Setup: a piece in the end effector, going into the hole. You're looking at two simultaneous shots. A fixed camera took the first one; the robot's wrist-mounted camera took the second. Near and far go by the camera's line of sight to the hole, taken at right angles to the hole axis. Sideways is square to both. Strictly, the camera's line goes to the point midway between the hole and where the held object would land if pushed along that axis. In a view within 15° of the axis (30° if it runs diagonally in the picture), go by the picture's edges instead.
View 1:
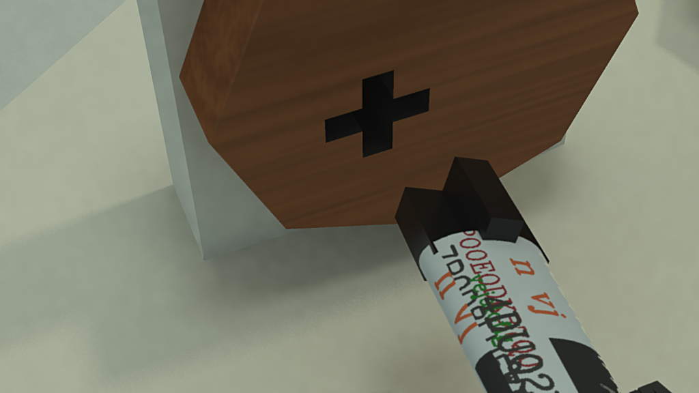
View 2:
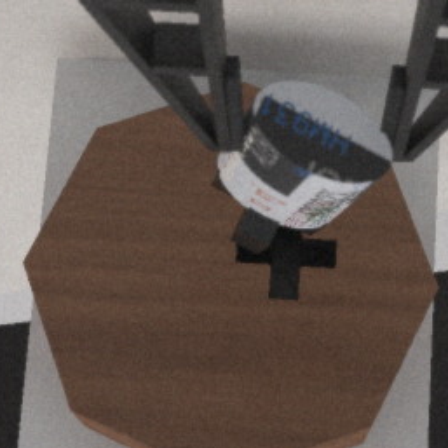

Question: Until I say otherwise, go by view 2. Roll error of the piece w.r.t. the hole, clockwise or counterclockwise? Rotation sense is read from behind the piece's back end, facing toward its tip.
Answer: clockwise
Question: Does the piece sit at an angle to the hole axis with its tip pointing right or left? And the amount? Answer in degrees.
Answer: 7° left
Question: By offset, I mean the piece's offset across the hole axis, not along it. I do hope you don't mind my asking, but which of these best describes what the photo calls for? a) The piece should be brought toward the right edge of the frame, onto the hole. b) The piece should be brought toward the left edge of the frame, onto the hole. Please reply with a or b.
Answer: a
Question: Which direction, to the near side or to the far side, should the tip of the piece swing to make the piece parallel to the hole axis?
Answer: near side
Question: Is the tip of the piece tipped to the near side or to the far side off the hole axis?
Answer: far side
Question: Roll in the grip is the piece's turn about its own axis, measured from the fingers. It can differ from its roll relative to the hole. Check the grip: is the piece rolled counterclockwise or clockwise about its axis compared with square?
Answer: clockwise
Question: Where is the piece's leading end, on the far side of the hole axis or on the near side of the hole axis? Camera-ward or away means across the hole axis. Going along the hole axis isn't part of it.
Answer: far side
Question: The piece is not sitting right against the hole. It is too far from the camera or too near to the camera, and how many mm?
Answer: Too far from the camera, by 2.2 mm.
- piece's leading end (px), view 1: (452, 205)
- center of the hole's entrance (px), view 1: (377, 115)
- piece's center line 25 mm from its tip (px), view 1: (493, 281)
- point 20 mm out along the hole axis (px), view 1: (416, 181)
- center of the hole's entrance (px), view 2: (286, 251)
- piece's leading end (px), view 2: (266, 197)
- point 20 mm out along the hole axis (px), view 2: (287, 220)
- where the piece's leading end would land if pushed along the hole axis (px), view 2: (266, 241)
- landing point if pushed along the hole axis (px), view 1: (398, 115)
